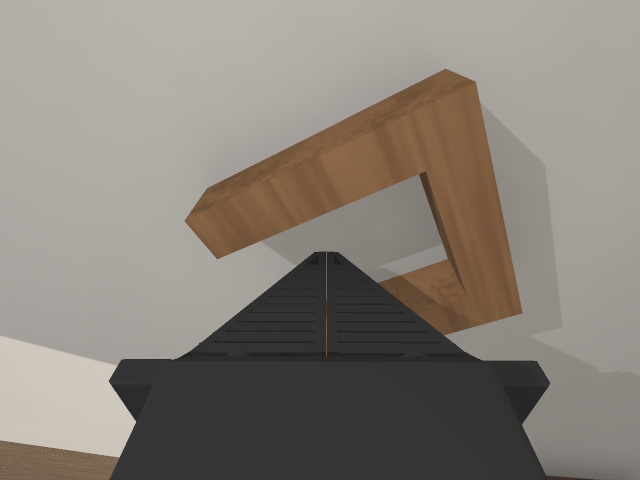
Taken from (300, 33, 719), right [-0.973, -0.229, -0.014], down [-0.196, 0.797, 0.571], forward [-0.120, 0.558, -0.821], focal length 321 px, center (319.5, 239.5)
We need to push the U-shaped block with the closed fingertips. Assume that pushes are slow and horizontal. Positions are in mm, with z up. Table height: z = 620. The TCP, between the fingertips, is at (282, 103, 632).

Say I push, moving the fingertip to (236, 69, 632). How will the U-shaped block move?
It slides along with almost no turn.

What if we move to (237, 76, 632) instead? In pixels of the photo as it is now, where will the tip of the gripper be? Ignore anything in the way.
(482, 230)
